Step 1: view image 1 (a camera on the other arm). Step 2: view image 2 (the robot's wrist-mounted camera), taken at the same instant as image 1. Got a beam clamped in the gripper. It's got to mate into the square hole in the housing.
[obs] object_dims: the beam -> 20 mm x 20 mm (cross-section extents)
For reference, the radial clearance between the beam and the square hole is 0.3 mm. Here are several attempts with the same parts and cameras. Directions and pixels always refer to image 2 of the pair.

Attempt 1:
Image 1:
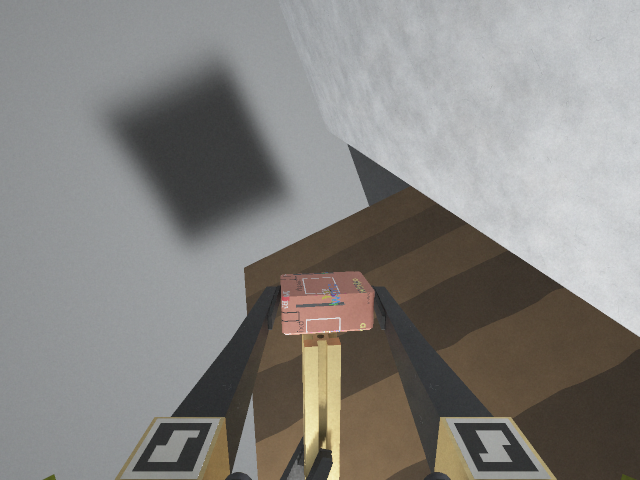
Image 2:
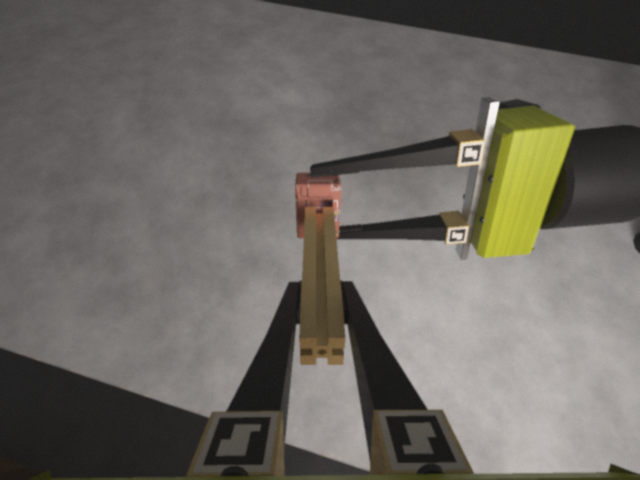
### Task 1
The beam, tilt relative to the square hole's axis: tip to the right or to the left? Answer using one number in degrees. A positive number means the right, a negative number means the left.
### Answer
0.0

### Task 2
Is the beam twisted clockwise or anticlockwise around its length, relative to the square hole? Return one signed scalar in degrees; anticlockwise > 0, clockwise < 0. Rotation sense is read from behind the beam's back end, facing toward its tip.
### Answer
0.0

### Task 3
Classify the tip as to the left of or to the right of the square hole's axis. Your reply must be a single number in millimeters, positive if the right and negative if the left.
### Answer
0

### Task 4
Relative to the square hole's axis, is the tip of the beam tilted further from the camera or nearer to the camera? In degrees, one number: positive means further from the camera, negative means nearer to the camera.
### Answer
0.0
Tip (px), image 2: (319, 218)
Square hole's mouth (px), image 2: (319, 211)

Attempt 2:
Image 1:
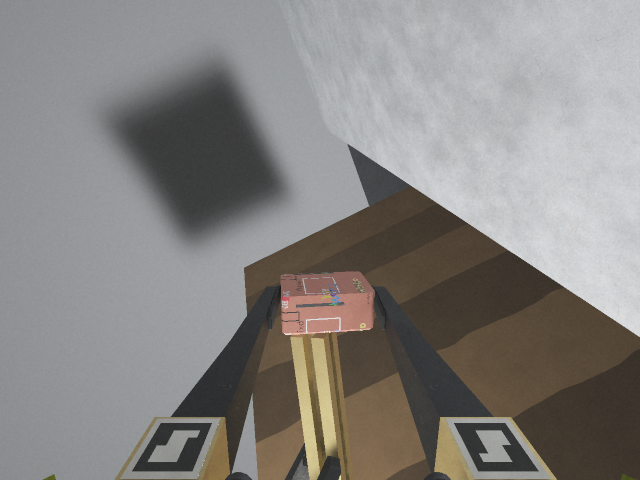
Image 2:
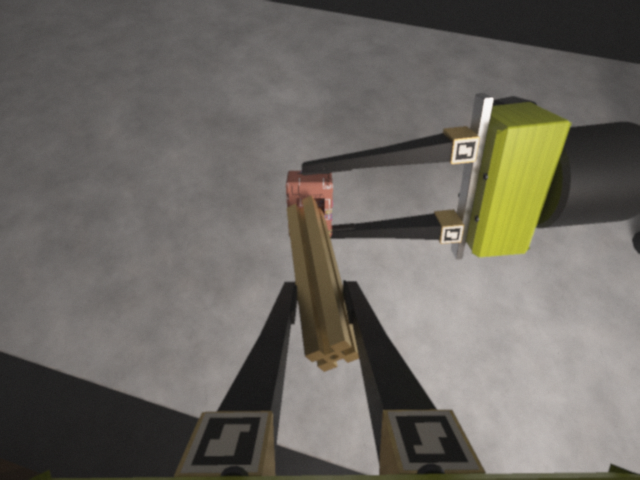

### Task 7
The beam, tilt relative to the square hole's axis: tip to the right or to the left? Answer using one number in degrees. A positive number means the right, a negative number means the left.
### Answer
-8.1

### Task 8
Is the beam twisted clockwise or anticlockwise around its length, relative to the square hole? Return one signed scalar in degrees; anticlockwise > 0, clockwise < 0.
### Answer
+27.6

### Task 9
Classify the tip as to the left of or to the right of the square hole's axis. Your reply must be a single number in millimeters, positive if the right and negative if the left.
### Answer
-4

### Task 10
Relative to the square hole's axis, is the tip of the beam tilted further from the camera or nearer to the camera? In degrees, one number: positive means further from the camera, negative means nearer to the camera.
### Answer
-5.6
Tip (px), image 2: (305, 211)
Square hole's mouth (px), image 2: (310, 210)
